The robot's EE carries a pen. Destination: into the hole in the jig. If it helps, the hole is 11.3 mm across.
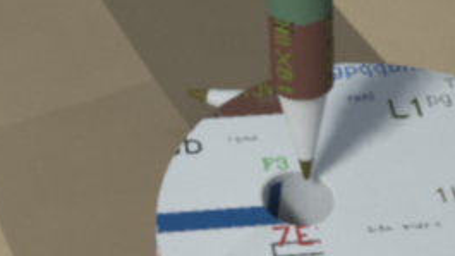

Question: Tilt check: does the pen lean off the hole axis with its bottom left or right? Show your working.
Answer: Bottom at (306, 178)
30 mm back along its center line: (300, 14)
If it were straight, that would be at (329, 34)
The difference has a component of 32.0 px left
At about 7.09 px/mm, that's 32.0 / 7.09 = 4.5 mm
Its tail end leans asin(4.5 / 30) = 9° that way, so its bottom points right
So: Right

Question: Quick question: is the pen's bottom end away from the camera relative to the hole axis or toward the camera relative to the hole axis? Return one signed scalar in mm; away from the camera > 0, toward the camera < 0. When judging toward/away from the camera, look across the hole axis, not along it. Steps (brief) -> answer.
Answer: Bottom at (306, 178), hole at (298, 196)
Gap along the axis ≈ 1.4 mm
Pushed straight in, it lands at (305, 183)
Its miss has a component of 13.9 px away from the camera
Scale that way ≈ 4.73 px/mm
Offset = 13.9 / 4.73 = 2.9 mm
So: 2.9

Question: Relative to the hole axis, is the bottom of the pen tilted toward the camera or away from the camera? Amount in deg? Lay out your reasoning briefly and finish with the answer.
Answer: If it were straight, the pen would be seen about 43° from end-on
It's seen about 51° from end-on
Its tail end leans 51 - 43 = 8° away from the camera, so its bottom points toward the camera
So: 8 degrees toward

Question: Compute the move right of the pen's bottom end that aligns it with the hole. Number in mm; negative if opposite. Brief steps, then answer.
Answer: Bottom at (306, 178), hole at (298, 196)
Gap along the axis ≈ 1.4 mm
Pushed straight in, it lands at (305, 183)
Its miss has a component of 5.1 px right
Scale that way ≈ 6.41 px/mm
Offset = 5.1 / 6.41 = 0.8 mm
So: -0.8

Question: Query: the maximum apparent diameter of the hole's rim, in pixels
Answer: 72

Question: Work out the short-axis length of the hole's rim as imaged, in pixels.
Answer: 53

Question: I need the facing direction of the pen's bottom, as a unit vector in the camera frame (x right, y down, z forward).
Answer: [0.10, 0.76, 0.64]
